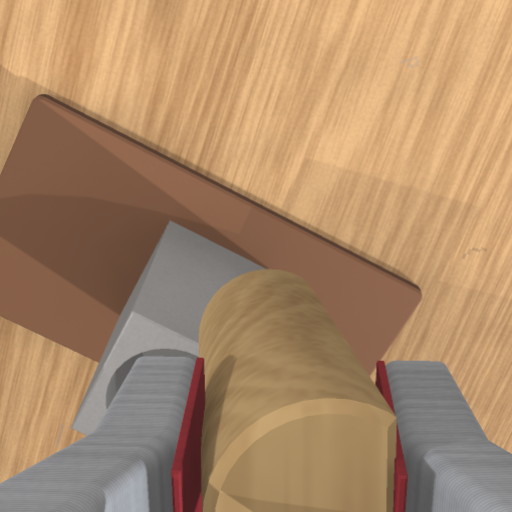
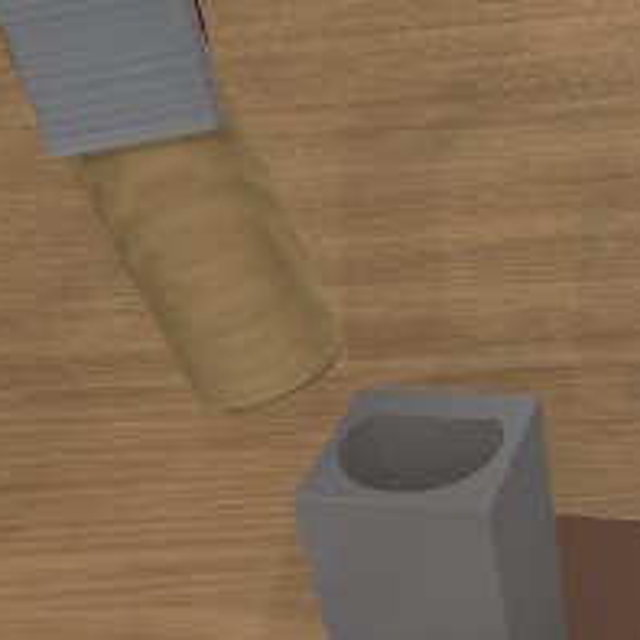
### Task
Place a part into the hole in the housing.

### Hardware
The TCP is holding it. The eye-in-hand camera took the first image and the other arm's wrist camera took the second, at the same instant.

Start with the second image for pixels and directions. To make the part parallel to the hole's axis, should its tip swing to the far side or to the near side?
Far side
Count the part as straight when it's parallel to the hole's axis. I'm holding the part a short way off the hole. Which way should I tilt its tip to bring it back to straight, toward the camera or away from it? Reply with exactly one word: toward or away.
away
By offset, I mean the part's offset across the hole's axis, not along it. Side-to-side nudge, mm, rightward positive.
20 mm
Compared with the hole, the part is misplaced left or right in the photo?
Left
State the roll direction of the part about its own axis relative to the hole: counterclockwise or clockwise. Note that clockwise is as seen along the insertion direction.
Counterclockwise
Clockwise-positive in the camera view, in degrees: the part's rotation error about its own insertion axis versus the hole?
-28.2°
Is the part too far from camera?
Yes
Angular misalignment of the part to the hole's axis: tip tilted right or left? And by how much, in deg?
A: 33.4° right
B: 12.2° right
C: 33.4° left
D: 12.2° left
B
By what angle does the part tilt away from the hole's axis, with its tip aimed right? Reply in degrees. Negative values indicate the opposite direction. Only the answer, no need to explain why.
12.2
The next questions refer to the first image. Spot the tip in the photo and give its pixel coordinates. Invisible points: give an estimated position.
[267, 334]
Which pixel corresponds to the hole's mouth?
[168, 404]
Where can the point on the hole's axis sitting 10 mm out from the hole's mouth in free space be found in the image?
[161, 433]
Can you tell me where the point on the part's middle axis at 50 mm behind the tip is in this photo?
[300, 439]
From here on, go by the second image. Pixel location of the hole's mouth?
[420, 442]
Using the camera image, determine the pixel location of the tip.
[275, 372]
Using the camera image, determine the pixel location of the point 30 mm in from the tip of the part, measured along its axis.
[189, 204]
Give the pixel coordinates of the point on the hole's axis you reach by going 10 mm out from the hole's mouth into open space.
[410, 388]
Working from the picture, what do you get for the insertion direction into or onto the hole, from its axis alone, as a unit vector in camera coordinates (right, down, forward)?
[0.10, 0.80, 0.59]
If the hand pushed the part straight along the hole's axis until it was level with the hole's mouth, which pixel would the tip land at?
[283, 404]
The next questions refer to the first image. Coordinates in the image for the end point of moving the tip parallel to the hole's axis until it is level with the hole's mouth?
[268, 319]
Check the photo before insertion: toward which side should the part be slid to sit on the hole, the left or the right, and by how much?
The left, 17 mm
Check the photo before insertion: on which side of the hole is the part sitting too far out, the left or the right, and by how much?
The right, 17 mm
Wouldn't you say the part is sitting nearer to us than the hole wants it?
Yes
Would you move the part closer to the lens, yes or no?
No
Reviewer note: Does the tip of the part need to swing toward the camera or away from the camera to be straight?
The tip needs to swing 13.1° toward the camera.
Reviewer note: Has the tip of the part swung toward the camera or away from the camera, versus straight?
The tip has swung 13.1° away from the camera.
